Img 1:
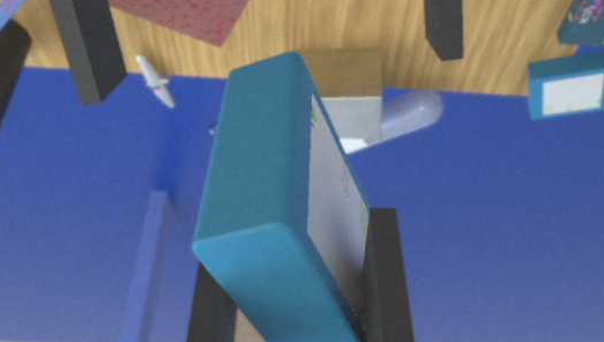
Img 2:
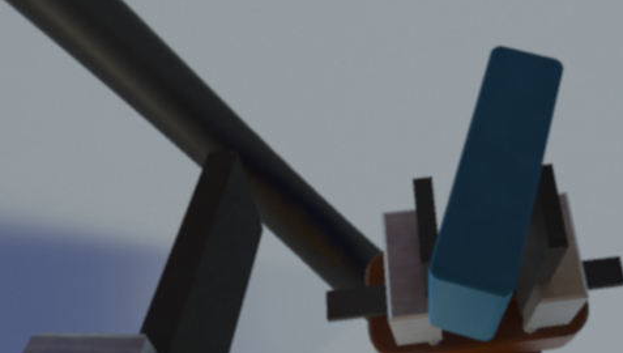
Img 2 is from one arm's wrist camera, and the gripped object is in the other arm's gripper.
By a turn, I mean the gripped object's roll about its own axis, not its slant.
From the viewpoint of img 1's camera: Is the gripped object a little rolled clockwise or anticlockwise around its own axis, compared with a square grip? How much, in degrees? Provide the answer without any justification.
Anticlockwise, 22°
